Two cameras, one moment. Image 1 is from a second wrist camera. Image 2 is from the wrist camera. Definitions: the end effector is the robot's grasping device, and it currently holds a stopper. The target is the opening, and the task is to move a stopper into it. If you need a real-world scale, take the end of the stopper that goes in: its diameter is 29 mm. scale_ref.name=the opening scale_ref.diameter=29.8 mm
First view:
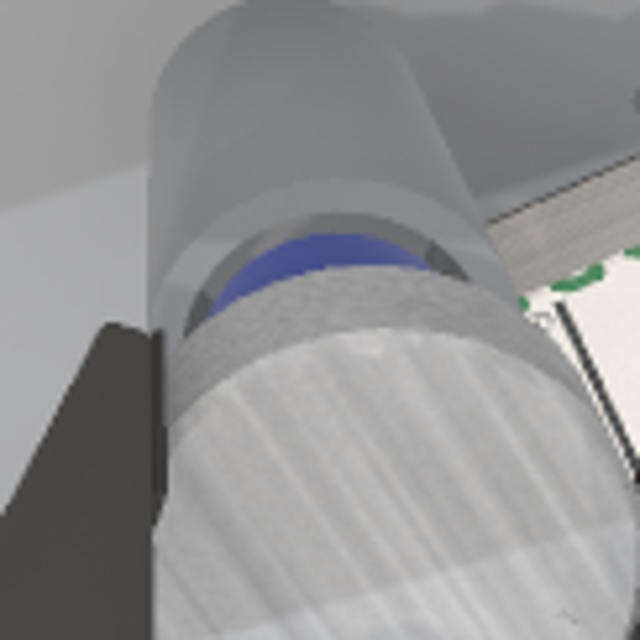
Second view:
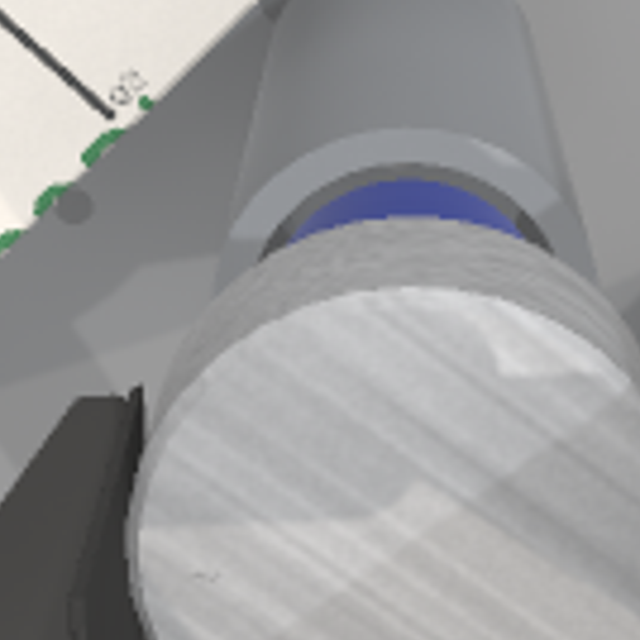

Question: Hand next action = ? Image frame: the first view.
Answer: It's lined up and straight, so guide it straight in.
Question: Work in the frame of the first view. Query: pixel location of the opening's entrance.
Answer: (335, 356)
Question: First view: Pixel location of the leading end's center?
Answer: (334, 359)
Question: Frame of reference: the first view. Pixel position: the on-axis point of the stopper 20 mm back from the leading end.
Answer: (356, 454)
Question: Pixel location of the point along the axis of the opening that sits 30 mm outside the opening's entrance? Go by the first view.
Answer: (368, 507)
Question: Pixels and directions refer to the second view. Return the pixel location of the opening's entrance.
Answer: (407, 311)
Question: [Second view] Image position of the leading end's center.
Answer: (407, 310)
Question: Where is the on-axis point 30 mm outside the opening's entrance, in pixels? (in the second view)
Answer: (410, 480)
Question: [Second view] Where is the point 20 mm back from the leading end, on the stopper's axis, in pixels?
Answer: (408, 414)
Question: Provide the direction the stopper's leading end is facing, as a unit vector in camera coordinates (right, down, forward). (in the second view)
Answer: [-0.05, -0.24, 0.97]
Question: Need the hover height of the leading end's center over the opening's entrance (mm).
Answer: 0
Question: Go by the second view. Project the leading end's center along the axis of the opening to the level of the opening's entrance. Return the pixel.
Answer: (407, 309)
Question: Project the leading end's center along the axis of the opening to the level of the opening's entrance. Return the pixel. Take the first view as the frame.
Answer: (334, 358)
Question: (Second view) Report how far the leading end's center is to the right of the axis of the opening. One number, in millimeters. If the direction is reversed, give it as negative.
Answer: 0
